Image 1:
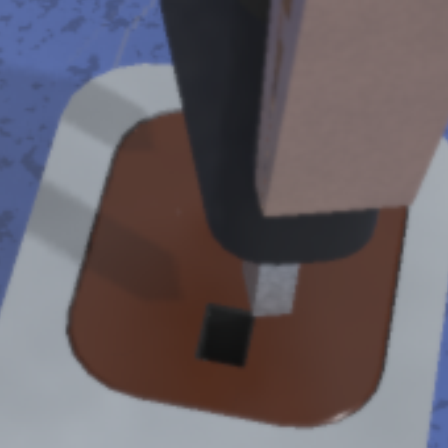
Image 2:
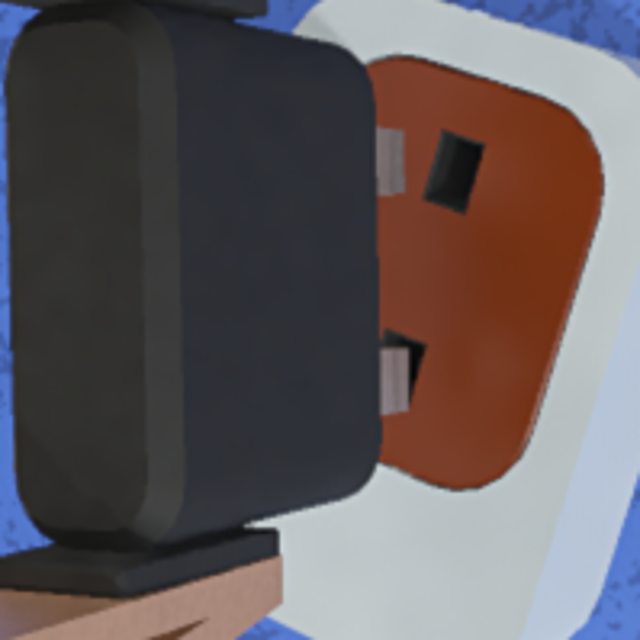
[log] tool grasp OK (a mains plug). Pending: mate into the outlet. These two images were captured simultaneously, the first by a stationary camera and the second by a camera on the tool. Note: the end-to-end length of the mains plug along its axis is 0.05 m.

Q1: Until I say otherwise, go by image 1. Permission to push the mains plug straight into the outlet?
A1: No. Twist the mains plug 19.6° clockwise, as seen from its back end. Then guide it straight in.
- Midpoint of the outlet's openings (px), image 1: (242, 257)
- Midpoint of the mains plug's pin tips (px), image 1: (247, 214)
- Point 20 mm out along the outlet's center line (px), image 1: (259, 134)
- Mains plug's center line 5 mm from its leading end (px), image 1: (251, 183)
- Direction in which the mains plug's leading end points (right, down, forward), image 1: [-0.03, 0.65, 0.76]
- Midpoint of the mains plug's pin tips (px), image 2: (391, 271)
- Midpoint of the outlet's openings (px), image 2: (424, 271)
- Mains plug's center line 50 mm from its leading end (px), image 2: (76, 277)
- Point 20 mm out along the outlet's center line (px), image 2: (326, 275)
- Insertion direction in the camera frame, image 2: [0.46, -0.04, 0.89]
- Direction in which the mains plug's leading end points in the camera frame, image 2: [0.45, -0.03, 0.89]
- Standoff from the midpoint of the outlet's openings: 7.1 mm
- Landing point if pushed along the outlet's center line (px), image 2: (423, 270)
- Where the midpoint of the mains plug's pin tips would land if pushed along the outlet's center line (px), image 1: (241, 256)

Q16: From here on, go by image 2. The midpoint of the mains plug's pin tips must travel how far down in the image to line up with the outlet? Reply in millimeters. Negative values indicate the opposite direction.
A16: 0.2
